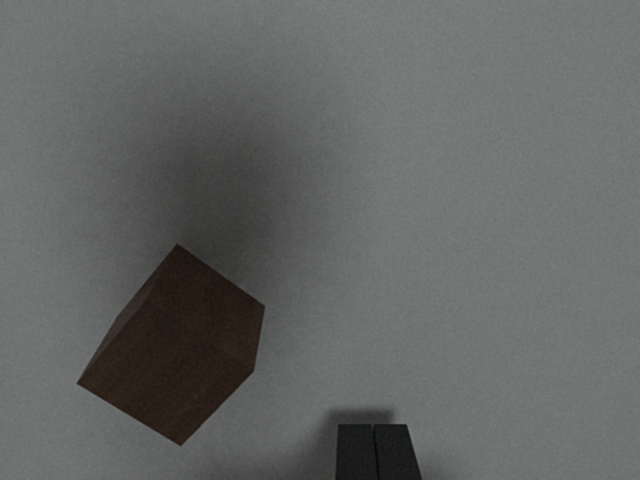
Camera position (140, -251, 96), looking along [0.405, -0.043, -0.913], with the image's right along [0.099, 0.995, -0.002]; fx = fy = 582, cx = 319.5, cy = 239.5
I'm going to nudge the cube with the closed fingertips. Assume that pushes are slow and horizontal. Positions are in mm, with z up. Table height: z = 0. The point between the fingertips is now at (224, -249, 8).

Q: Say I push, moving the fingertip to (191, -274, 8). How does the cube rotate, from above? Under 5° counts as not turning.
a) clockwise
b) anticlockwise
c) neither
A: b
